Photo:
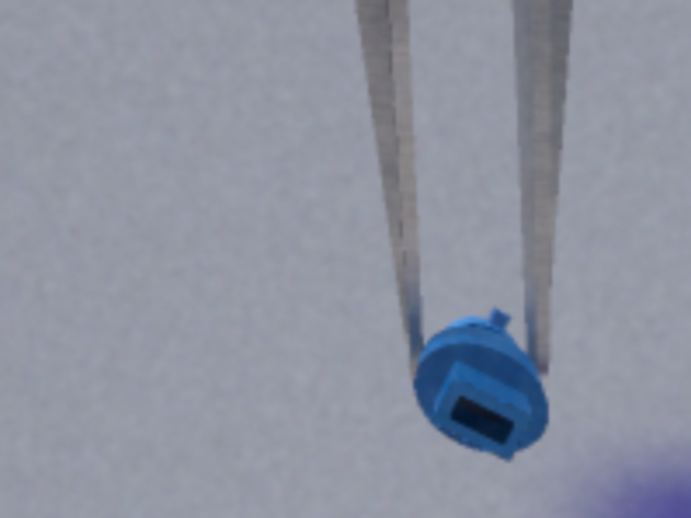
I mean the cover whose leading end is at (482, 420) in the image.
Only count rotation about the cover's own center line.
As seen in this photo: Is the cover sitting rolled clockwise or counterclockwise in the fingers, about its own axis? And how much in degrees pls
Clockwise, 29 degrees

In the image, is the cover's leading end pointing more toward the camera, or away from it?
Toward
